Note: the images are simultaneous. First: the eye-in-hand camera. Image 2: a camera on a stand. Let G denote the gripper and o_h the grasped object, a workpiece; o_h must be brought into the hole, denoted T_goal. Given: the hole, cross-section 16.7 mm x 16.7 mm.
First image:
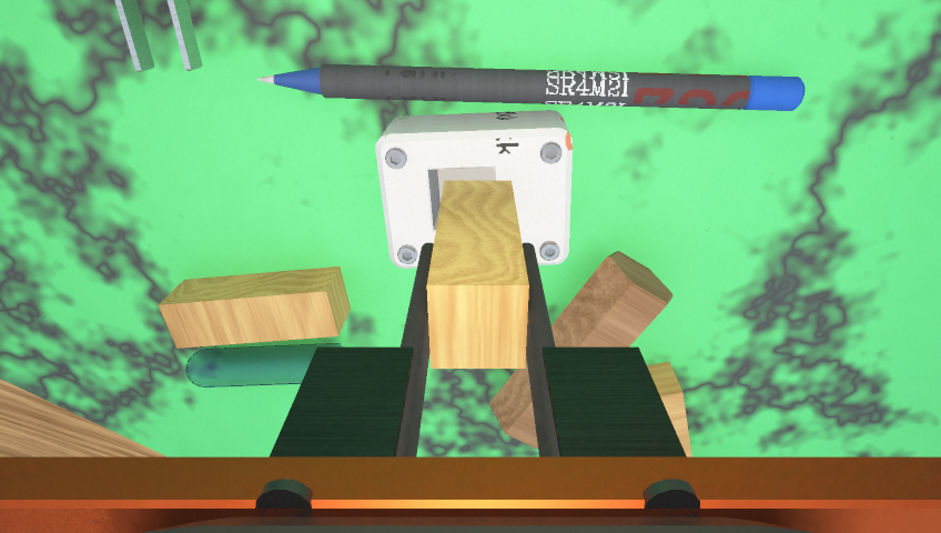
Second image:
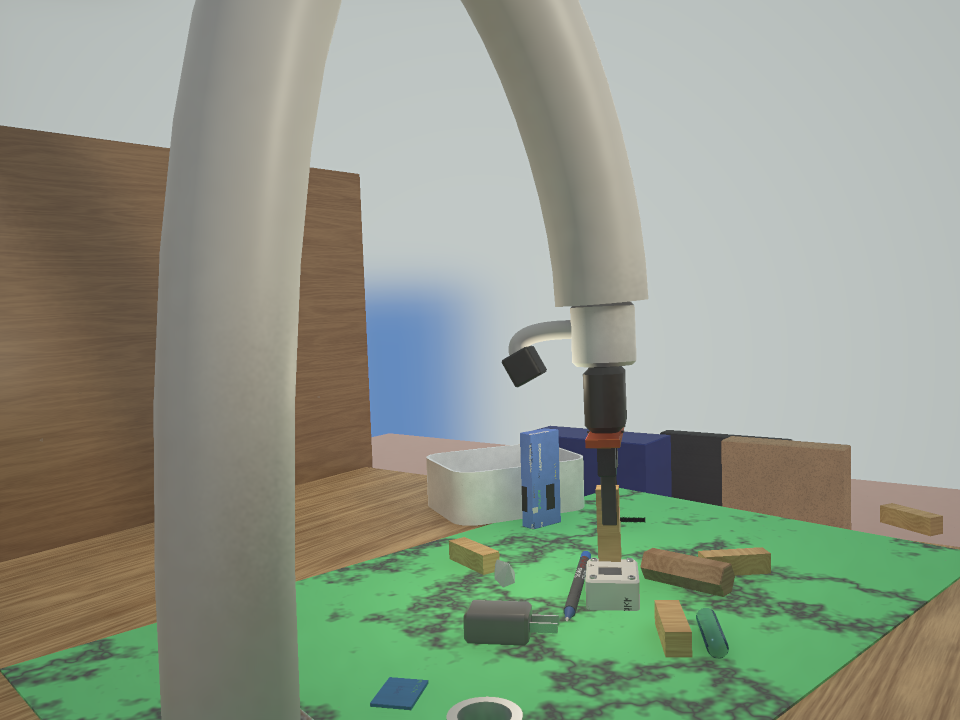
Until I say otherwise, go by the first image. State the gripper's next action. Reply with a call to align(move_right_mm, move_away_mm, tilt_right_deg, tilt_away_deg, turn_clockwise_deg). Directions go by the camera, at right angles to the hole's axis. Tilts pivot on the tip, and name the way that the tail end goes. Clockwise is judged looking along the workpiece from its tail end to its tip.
align(-4.2, 0.6, -2, 1, -3)
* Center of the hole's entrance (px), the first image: (462, 200)
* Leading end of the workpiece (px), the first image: (477, 211)
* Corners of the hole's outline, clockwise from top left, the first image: (427, 170), (493, 168), (495, 229), (433, 230)
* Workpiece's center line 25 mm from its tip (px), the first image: (477, 255)
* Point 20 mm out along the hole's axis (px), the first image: (457, 232)
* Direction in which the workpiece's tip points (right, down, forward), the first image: [0.00, -0.46, 0.89]
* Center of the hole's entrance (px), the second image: (610, 570)
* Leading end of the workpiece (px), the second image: (610, 558)
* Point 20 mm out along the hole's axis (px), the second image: (609, 543)
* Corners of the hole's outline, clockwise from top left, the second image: (598, 566), (621, 567), (621, 574), (598, 574)
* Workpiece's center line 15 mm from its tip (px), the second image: (609, 538)
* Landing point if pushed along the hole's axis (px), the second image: (610, 568)
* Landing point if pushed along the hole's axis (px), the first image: (478, 200)
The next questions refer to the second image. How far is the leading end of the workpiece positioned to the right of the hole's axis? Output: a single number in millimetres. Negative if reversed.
0
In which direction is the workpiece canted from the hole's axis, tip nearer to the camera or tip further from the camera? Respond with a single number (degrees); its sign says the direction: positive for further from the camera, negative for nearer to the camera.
-2.1
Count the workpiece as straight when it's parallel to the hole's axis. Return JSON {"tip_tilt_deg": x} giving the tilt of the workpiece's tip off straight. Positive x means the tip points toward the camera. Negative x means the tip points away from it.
{"tip_tilt_deg": 2.1}
